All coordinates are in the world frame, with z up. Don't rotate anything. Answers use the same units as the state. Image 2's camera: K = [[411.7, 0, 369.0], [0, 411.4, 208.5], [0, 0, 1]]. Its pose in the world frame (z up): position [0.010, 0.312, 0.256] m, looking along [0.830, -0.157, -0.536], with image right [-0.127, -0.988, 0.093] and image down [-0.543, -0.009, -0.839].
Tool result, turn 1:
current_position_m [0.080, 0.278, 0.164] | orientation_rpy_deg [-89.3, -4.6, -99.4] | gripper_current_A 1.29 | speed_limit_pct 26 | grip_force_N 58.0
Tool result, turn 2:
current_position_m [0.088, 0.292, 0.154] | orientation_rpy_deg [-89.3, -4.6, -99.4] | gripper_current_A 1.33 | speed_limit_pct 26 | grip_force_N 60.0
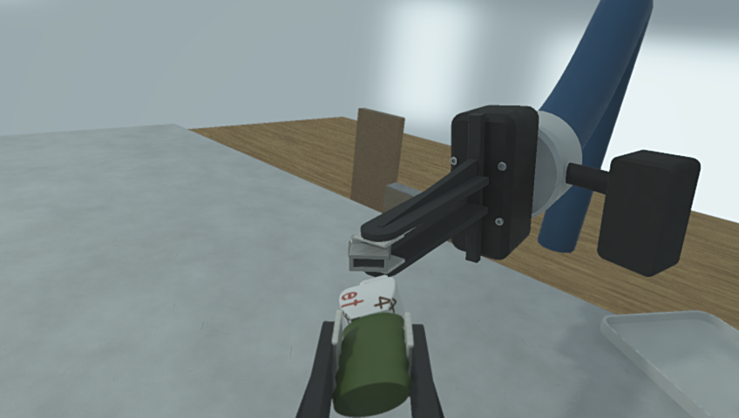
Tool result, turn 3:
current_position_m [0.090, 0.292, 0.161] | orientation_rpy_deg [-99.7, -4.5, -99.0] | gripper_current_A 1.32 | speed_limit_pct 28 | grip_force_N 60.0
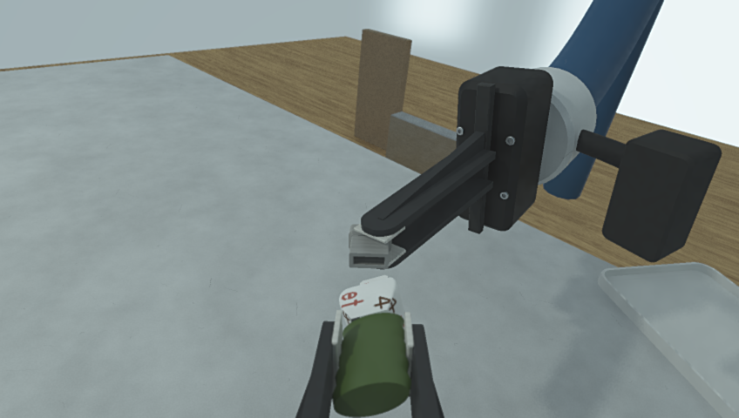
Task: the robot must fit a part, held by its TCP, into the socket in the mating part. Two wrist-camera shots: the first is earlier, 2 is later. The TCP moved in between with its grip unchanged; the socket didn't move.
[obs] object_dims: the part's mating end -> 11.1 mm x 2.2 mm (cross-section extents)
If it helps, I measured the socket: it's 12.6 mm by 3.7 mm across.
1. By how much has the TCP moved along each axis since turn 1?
[0.010, 0.014, -0.003]

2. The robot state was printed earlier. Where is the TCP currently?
[0.090, 0.292, 0.161]

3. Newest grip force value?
60.0 N
